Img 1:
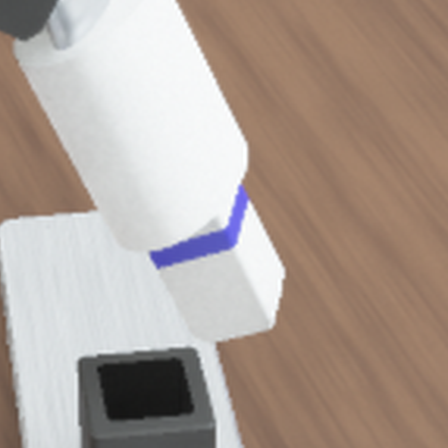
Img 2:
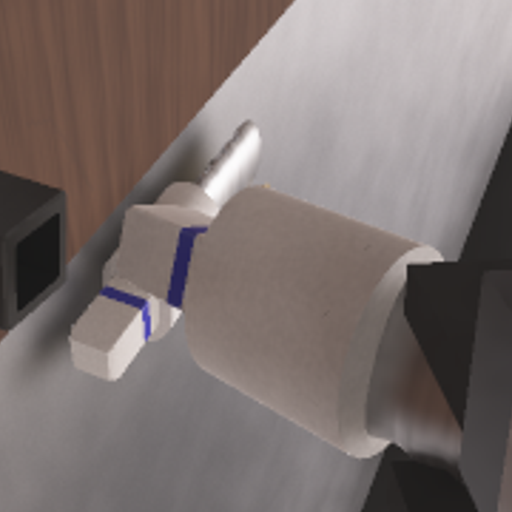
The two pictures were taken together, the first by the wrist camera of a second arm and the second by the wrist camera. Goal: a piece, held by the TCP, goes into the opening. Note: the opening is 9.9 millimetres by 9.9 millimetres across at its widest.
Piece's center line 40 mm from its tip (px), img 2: (387, 352)
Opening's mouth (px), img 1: (145, 389)
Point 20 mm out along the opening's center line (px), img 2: (182, 312)
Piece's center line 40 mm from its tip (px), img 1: (88, 13)
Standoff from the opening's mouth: 9 mm
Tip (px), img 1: (244, 315)
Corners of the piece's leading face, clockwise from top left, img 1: (218, 302), (282, 286), (272, 328), (206, 344)
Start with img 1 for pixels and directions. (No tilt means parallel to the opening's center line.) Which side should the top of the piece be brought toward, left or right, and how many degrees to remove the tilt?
Right, 25°
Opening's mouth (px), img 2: (38, 261)
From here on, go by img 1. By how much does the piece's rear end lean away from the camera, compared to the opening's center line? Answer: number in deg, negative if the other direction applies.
6
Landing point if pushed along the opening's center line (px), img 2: (85, 218)
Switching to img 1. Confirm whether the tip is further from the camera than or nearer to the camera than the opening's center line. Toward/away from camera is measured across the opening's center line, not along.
Further
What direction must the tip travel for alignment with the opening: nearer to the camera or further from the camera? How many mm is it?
Nearer, 3 mm
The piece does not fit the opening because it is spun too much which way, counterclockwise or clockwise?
clockwise
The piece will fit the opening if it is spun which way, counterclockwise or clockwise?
counterclockwise
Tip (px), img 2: (145, 238)
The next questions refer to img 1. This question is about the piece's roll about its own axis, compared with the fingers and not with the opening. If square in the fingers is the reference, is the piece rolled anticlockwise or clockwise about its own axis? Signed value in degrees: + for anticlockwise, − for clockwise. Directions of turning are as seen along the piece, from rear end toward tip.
-16
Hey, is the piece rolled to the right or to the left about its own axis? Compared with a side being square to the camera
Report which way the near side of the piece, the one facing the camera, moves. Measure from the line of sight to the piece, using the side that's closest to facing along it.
Left
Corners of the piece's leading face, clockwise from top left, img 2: (126, 208), (173, 208), (162, 266), (115, 268)
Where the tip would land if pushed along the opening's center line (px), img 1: (242, 376)
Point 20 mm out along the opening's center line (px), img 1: (144, 248)
